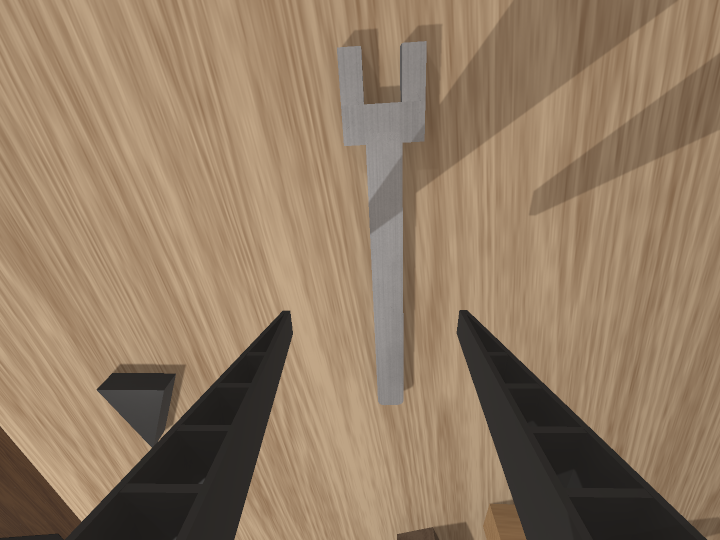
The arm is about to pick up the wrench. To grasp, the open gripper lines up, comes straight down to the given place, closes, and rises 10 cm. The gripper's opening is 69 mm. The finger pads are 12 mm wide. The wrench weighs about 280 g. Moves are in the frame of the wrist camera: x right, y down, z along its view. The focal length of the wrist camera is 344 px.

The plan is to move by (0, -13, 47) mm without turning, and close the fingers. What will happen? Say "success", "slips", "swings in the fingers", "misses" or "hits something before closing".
success

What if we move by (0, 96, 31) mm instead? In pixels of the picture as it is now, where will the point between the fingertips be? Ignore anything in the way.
(371, 501)

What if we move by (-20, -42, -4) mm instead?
(324, 219)

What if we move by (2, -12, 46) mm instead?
(375, 287)
